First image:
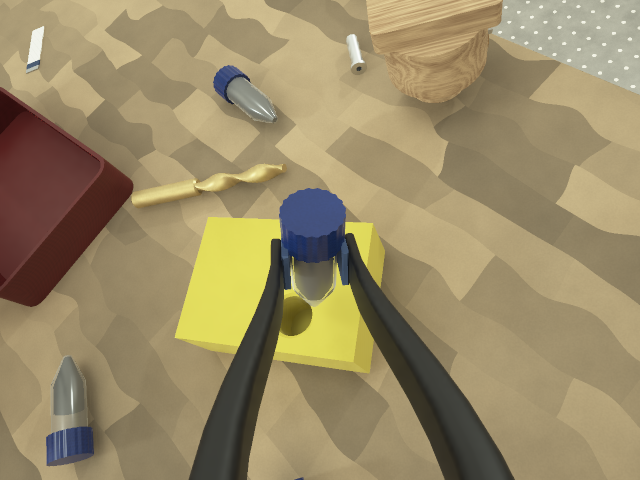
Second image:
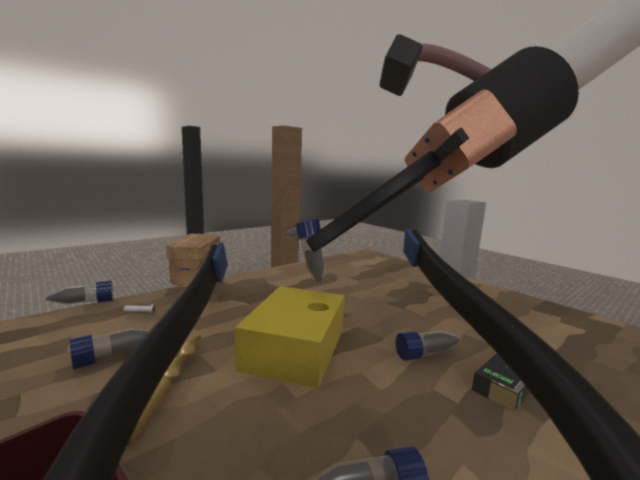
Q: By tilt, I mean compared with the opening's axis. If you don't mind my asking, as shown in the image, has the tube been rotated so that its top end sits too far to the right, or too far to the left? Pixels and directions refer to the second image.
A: Its top end sits 14° too far to the left.

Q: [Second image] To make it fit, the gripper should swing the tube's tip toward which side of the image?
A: Left

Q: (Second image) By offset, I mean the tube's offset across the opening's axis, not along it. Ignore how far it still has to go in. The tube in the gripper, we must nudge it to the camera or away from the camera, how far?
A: To the camera, 14 mm.

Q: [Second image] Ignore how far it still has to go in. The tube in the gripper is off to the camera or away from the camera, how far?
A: Away from the camera, 14 mm.

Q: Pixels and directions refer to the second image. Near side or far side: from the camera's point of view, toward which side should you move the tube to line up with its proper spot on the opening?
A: Near side

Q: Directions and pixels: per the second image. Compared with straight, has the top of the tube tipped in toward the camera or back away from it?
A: It has tipped 17 degrees back away from the camera.

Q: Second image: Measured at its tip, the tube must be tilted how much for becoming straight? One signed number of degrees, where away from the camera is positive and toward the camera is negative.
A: +17°

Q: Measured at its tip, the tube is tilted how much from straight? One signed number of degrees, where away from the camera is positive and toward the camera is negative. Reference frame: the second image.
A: -17°
